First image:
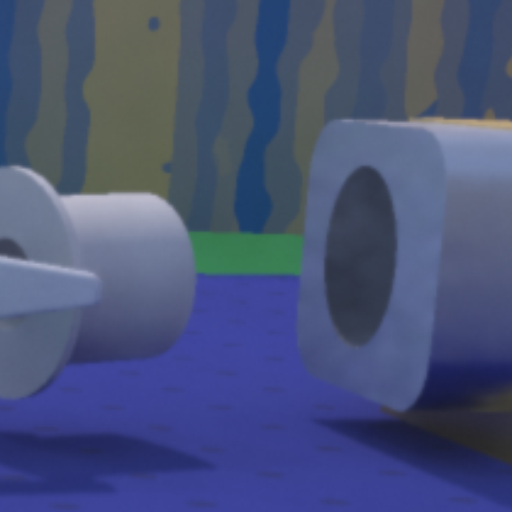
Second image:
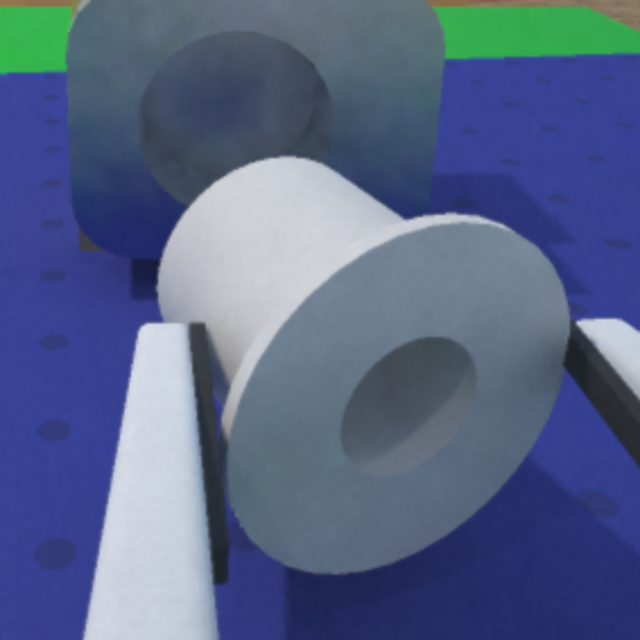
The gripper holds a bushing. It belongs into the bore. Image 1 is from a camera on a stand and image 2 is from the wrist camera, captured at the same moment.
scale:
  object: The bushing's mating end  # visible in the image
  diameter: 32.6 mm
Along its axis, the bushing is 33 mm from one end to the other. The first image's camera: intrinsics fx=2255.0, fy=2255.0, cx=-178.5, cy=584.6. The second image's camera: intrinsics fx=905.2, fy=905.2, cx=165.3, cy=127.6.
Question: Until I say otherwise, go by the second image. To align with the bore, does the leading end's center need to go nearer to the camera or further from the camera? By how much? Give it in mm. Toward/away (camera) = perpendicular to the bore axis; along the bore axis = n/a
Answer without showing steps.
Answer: 5 mm nearer

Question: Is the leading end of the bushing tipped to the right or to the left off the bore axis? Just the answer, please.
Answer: left

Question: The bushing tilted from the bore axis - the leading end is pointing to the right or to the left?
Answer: left

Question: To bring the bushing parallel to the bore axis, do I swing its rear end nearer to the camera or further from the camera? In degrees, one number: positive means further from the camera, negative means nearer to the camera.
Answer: -7

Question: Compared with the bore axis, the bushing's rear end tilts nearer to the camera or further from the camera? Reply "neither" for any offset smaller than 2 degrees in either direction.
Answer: further

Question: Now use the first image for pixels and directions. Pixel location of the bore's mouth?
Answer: [359, 257]

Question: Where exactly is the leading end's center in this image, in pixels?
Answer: [142, 276]

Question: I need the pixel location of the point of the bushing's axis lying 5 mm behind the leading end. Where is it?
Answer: [122, 277]

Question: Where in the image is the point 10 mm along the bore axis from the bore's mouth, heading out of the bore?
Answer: [312, 256]

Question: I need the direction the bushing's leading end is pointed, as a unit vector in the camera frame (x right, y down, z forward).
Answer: [0.86, -0.11, 0.49]

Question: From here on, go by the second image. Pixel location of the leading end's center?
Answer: [265, 265]

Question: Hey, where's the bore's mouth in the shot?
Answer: [235, 127]

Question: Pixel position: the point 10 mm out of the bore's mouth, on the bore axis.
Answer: [240, 145]

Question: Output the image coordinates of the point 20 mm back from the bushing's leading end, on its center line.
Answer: [344, 342]

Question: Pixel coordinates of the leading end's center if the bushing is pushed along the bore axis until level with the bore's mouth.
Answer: [236, 151]

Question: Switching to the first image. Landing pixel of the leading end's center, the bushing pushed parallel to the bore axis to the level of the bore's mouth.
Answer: [357, 281]

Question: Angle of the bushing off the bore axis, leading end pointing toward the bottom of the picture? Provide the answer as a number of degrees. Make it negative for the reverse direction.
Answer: -3

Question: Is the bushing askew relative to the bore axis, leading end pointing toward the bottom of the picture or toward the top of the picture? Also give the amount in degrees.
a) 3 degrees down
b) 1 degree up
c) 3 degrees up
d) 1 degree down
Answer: c
